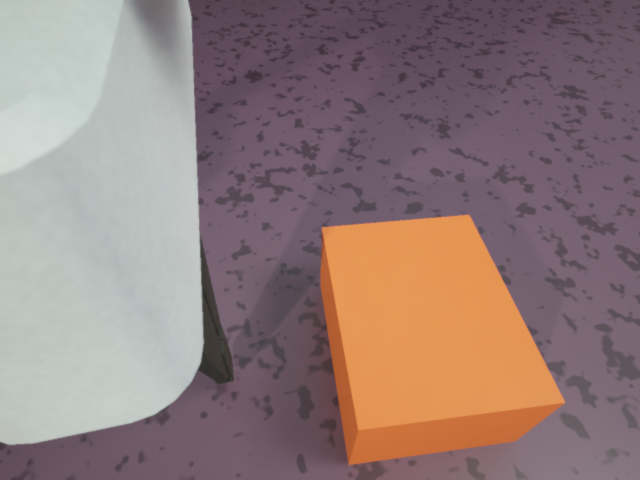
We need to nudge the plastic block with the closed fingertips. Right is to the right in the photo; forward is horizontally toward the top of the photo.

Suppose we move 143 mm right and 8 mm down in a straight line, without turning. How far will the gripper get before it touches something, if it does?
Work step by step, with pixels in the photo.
Path of the gripper's tip: [224, 370] to [578, 380]
Height above the table: 7 mm to -2 mm
After 40 mm, a finger hits the plastic block at [341, 354].
Answer: About 40 mm
